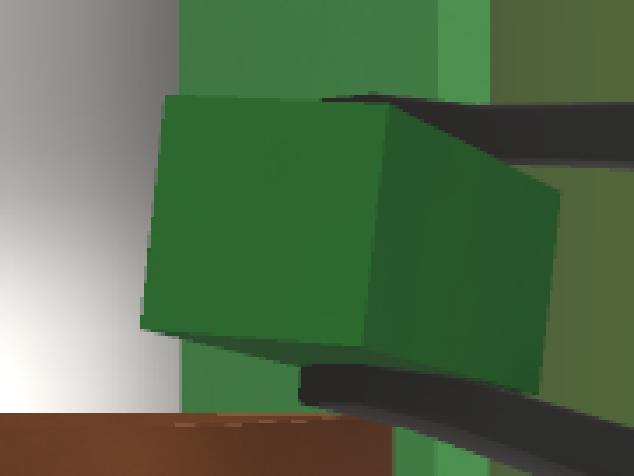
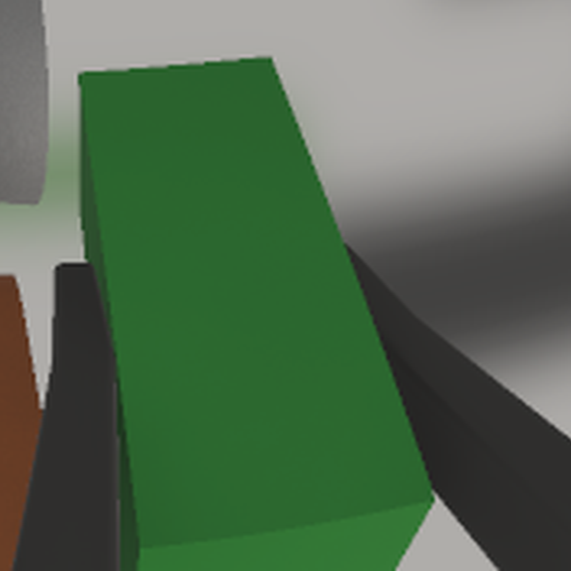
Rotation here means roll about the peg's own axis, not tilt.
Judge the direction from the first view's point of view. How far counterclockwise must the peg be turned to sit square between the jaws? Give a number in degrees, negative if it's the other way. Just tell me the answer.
4

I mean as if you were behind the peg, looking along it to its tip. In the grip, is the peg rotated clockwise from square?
No

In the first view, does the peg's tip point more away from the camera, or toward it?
Toward

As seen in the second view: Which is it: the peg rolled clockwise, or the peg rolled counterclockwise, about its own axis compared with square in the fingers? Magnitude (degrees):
Counterclockwise, 4°

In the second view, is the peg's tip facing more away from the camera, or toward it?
Away
